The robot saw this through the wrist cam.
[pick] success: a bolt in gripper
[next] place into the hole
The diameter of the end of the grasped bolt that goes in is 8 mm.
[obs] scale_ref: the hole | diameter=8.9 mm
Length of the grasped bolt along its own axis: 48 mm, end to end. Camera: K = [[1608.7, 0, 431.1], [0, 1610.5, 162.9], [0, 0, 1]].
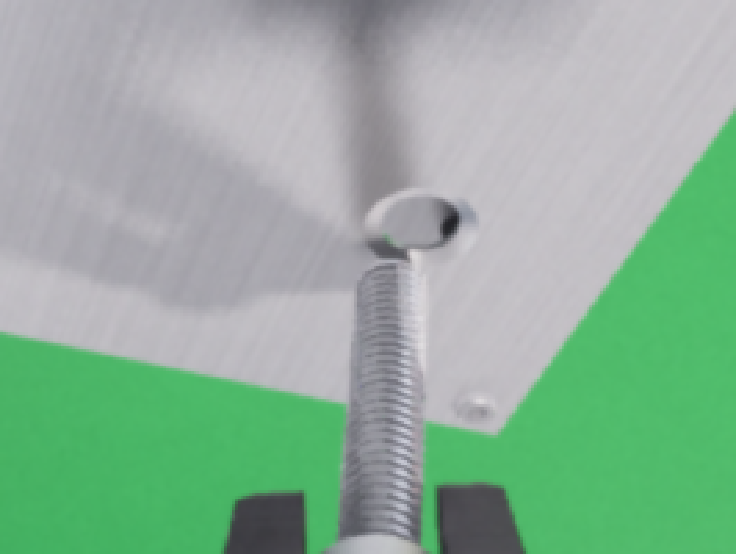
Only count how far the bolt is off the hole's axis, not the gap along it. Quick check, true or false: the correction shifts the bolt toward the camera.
True
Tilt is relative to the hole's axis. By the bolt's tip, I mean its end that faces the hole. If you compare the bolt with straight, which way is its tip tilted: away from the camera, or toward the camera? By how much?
Away from the camera, 11 degrees
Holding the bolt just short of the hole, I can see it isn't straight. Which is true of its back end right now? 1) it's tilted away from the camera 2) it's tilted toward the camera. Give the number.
2
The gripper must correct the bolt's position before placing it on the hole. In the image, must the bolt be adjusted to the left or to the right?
To the right
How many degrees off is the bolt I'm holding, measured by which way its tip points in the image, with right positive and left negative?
4°
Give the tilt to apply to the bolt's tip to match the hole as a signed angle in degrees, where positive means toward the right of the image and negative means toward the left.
-4°
